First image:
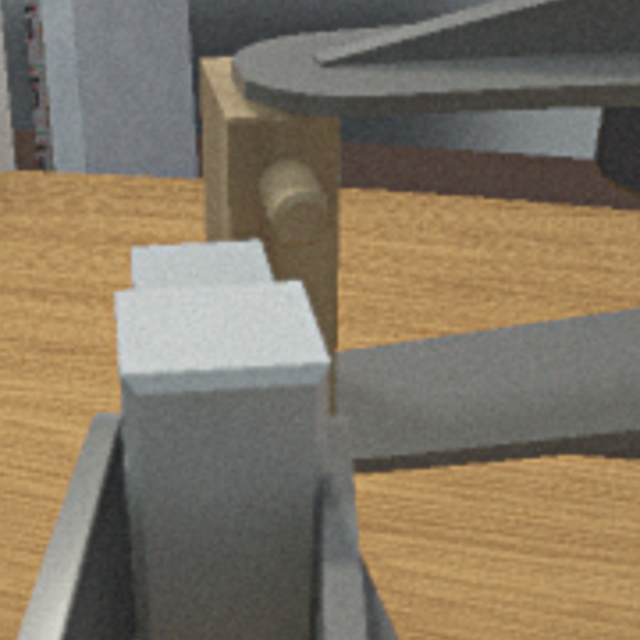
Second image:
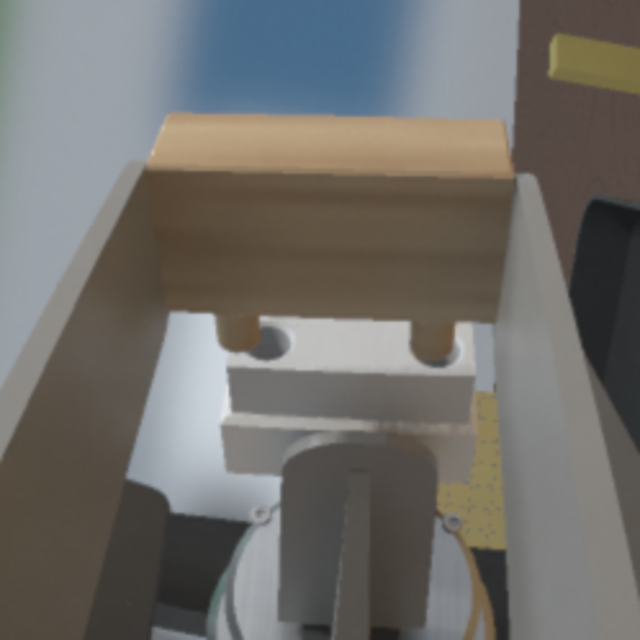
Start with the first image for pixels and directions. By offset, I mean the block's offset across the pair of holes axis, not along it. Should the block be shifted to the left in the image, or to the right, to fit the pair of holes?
It should be shifted to the left.

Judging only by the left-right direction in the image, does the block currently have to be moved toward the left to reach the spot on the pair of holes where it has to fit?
Yes

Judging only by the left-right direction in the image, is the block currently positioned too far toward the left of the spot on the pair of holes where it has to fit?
No

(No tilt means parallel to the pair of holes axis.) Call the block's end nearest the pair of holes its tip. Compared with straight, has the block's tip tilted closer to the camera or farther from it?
Farther from the camera.

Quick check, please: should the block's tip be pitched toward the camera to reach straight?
Yes

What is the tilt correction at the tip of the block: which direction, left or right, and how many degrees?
Left, 2°

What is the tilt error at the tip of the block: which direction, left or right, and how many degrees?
Right, 2°

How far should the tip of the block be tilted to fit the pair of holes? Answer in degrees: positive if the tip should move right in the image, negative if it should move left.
-2°
